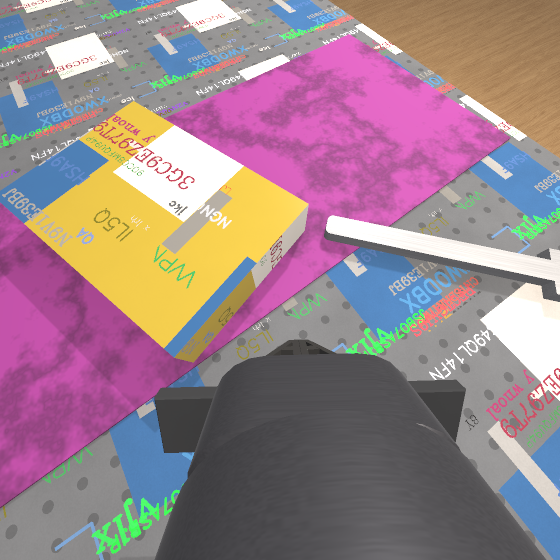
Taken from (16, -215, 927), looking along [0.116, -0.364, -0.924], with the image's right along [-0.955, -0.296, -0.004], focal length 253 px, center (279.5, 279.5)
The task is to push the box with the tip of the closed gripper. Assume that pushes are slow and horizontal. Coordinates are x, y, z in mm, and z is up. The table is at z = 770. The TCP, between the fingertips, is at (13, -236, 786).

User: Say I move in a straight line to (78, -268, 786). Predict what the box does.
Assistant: It slides along with almost no turn.
